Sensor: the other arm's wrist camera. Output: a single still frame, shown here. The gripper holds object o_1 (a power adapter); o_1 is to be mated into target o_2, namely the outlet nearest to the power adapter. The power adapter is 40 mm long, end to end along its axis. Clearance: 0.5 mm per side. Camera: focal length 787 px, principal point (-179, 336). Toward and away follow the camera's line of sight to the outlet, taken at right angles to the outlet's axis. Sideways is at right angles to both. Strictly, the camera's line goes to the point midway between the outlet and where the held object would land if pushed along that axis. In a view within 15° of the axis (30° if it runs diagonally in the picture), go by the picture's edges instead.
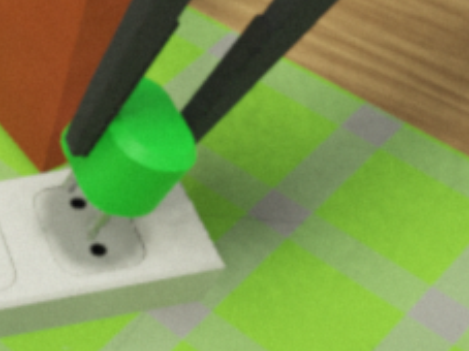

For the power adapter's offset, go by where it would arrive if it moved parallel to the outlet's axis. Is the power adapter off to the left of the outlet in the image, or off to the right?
It's off to the left.
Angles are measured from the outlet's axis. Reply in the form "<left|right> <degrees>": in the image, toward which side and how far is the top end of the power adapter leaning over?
right 13.8
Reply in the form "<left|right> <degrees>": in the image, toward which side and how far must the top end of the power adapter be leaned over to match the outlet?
left 13.8
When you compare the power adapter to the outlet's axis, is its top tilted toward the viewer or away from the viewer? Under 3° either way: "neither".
away
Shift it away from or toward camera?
Away
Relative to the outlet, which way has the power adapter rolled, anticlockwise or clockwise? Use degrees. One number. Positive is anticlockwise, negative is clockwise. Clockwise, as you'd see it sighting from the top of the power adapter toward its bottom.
0.0
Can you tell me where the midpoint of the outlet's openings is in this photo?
(87, 226)
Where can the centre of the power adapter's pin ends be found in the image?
(77, 212)
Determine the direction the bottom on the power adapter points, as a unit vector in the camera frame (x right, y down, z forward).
[-0.21, 0.52, 0.83]
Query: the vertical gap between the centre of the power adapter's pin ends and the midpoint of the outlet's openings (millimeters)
8.7 mm
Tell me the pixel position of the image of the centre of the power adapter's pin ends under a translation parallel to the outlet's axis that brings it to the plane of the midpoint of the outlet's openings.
(71, 229)
